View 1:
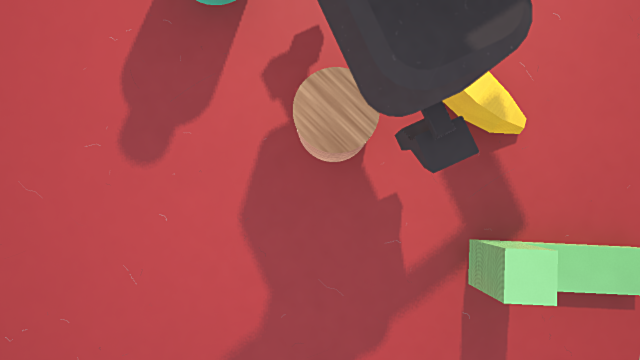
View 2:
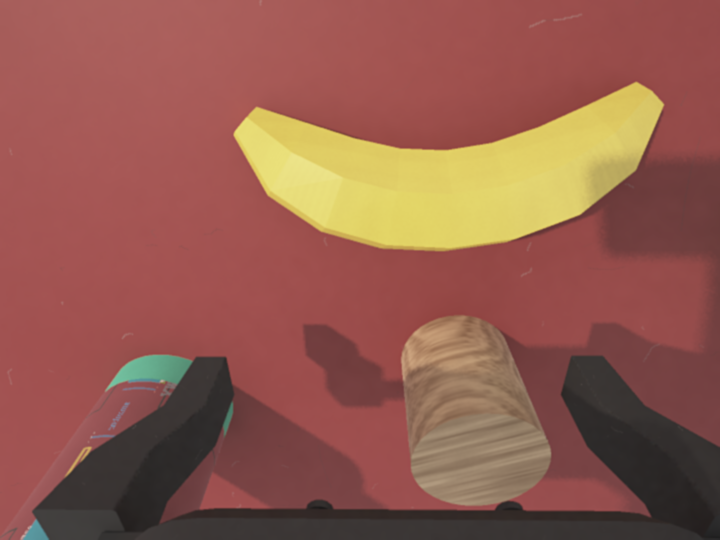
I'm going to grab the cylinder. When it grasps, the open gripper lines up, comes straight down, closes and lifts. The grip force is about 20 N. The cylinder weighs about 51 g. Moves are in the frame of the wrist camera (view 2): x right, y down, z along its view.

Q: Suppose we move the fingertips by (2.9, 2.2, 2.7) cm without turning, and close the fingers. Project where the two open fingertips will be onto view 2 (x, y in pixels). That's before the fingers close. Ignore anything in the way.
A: (329, 417) and (611, 417)

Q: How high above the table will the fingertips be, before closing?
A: 3.2 cm

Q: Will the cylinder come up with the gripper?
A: Yes.
